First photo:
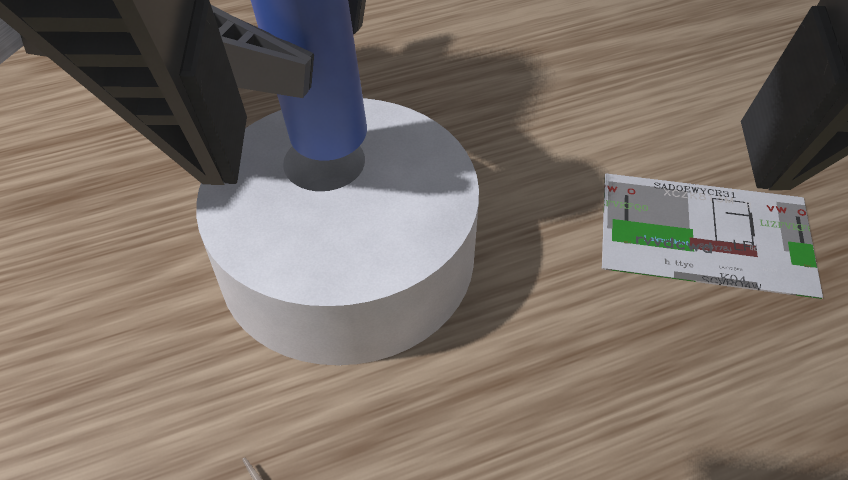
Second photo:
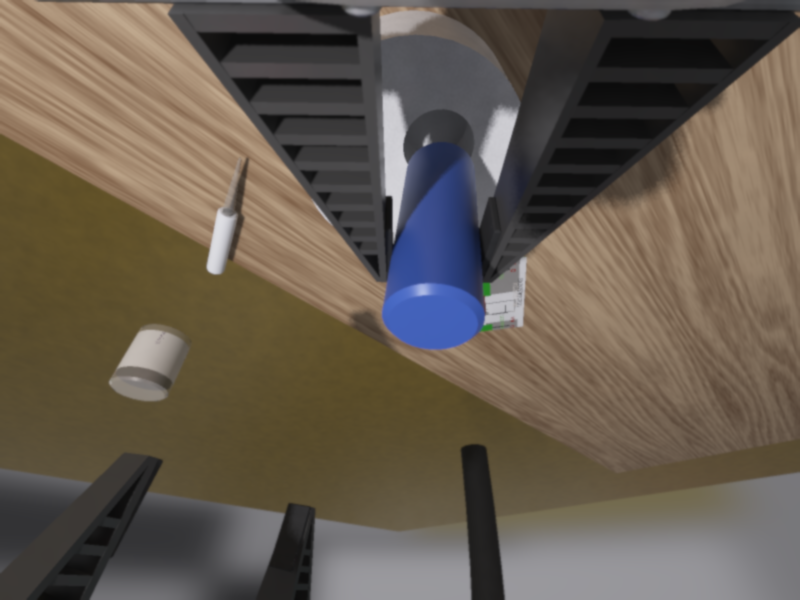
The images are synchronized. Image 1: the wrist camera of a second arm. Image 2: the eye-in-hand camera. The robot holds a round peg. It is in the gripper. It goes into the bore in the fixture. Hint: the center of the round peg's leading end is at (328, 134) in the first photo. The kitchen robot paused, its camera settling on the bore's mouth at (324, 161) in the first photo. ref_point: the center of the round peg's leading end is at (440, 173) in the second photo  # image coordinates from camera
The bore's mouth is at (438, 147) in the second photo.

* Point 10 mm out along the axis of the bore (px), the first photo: (321, 142)
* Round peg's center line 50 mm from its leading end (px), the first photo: (305, 26)
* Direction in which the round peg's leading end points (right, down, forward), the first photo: [0.04, 0.56, 0.83]
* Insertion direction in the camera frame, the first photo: [0.00, 0.63, 0.78]
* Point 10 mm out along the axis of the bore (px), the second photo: (439, 158)
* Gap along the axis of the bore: 15.6 mm
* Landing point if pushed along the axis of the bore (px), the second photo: (437, 155)
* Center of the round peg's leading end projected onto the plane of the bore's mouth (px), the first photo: (333, 164)

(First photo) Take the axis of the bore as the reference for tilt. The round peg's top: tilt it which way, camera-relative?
Away from the camera.

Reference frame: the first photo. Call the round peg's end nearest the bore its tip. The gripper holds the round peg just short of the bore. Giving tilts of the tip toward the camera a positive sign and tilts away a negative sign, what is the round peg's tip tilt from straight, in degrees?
-5°

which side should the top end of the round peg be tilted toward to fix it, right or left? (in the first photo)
right

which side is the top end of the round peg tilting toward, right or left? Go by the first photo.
left

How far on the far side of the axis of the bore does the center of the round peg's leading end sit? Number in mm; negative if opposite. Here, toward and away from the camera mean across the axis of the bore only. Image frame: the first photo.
-2.1

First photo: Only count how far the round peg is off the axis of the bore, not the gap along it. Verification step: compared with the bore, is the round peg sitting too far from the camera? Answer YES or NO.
NO

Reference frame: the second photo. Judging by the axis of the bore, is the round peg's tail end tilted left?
Yes
